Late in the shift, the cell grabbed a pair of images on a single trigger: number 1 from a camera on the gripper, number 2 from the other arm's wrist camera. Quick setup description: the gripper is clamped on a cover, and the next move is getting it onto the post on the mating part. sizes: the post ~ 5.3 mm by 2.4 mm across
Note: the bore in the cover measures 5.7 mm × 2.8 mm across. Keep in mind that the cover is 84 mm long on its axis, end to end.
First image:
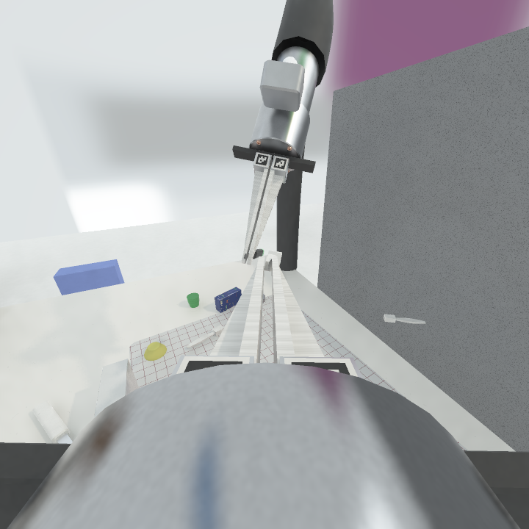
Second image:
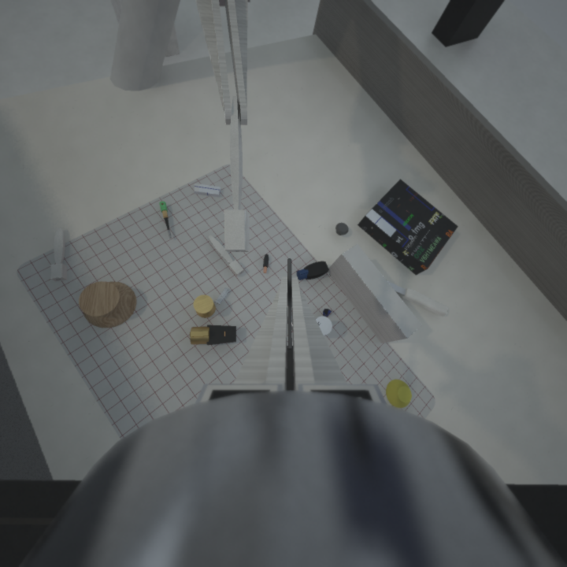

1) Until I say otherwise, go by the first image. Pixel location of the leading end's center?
(275, 258)
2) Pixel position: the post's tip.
(245, 256)
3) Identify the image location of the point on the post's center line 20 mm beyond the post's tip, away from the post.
(241, 257)
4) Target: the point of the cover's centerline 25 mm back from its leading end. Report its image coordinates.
(273, 260)
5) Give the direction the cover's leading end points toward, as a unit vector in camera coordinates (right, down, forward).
[0.10, -0.07, 0.99]
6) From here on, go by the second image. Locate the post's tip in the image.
(289, 258)
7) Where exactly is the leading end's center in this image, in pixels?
(237, 251)
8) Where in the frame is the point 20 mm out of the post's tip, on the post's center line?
(289, 224)
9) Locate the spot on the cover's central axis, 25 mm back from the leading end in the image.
(237, 207)
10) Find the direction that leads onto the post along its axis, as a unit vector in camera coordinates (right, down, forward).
[0.01, 1.00, 0.05]
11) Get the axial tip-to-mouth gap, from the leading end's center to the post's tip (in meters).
0.0041
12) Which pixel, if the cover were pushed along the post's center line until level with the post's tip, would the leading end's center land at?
(237, 258)
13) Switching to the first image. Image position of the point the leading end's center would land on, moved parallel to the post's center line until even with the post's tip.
(275, 258)
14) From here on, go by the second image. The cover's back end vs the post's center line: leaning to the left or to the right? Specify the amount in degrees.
0 deg
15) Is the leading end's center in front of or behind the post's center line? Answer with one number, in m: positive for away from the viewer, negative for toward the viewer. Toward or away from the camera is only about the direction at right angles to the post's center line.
-0.0018
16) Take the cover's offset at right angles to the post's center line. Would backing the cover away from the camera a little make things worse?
No
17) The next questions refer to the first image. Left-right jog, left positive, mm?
30.1 mm
